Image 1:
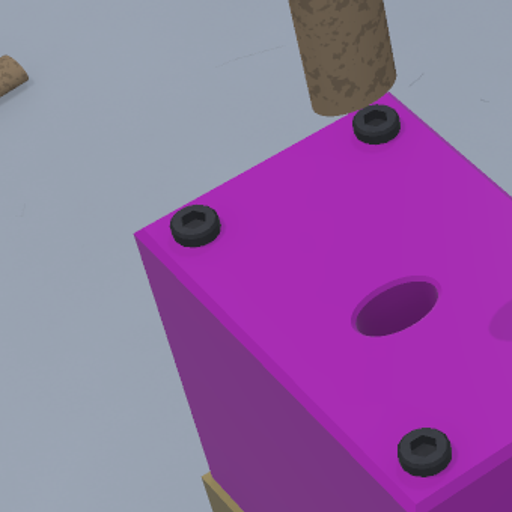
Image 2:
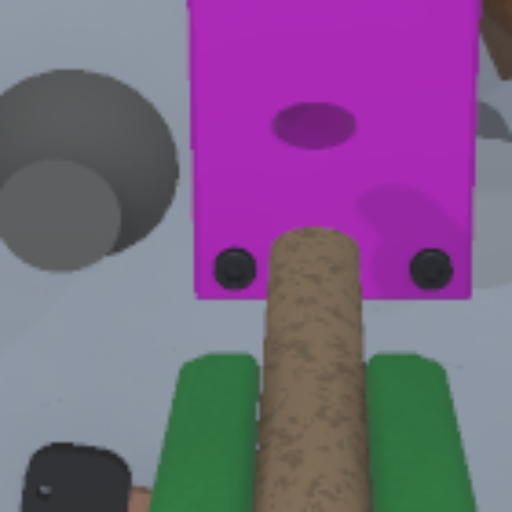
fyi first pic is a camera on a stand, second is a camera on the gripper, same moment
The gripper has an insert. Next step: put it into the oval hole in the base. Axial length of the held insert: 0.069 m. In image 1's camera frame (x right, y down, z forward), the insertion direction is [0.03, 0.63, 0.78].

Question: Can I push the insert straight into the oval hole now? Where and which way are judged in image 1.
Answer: Yes. It's lined up and straight, so guide it straight in.

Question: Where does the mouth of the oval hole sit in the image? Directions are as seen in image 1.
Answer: (396, 305)

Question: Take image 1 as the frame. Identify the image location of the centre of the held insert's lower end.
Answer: (354, 90)

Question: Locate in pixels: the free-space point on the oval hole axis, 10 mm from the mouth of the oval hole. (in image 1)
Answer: (384, 243)

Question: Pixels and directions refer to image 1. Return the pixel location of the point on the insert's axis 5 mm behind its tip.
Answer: (346, 52)

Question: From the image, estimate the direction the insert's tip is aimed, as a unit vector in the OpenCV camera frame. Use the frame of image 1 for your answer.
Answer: [0.03, 0.62, 0.78]

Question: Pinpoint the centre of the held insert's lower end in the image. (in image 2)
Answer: (314, 250)

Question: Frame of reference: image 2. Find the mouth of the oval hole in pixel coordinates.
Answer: (314, 128)

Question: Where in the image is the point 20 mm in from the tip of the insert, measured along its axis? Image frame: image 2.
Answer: (313, 353)

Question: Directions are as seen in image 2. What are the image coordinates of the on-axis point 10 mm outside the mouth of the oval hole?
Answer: (314, 162)

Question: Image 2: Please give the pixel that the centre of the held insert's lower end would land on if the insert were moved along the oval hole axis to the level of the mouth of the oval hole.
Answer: (314, 128)

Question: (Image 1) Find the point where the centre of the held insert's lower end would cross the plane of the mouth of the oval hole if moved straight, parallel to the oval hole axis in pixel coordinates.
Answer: (396, 305)

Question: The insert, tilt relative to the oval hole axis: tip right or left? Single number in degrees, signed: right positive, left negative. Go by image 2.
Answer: 0
